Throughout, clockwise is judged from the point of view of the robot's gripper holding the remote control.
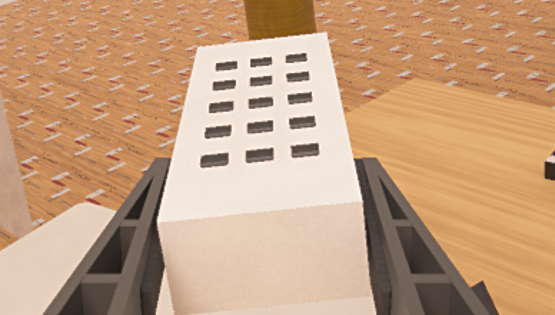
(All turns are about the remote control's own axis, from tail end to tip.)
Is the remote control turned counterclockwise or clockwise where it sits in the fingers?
counterclockwise
